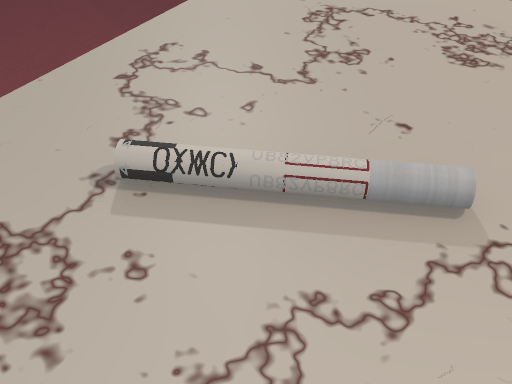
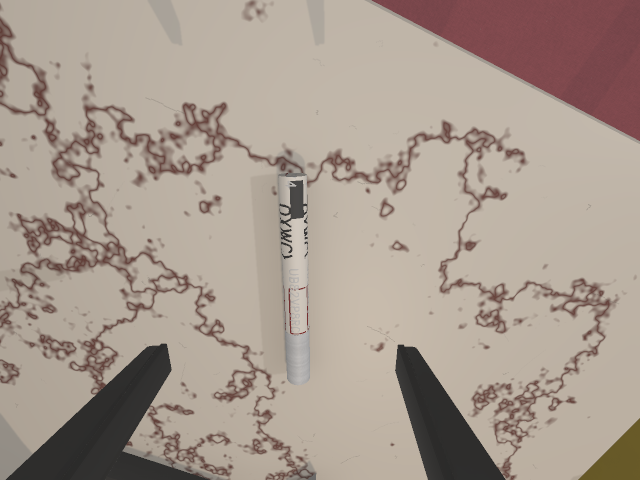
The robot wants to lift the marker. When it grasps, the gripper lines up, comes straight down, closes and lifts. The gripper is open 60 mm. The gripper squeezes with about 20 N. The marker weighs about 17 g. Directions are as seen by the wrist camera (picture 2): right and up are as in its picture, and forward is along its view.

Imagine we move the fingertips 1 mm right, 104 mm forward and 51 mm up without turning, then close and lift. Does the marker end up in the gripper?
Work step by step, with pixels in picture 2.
Open fingertips: [252, 206] and [355, 206]
Their height above the table: 5 mm
Way in: clear.
The fingers overlap it by 11 mm from their tips.
Width at the pads: 16 mm
Once gripped, the pads press on it head-on.
Weight: about 17 g
Center of mass: [295, 287], 52 mm horizontally from the middle of where it's gripped
The pads can hold that.
Answer: Yes

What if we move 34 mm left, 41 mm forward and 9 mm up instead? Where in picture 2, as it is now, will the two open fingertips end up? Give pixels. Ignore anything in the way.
[130, 296] and [283, 297]

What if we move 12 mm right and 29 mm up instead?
[213, 248] and [440, 248]

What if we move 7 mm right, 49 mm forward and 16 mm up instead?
[240, 276] and [385, 276]
